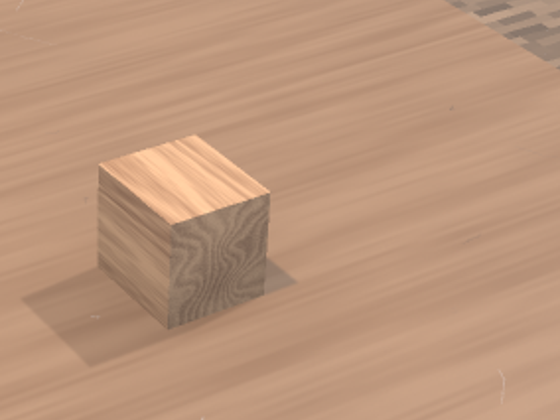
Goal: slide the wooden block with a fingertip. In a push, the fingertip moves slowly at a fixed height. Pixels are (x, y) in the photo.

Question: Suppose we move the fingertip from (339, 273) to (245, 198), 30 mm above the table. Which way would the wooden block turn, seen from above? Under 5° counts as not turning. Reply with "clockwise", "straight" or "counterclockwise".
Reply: counterclockwise
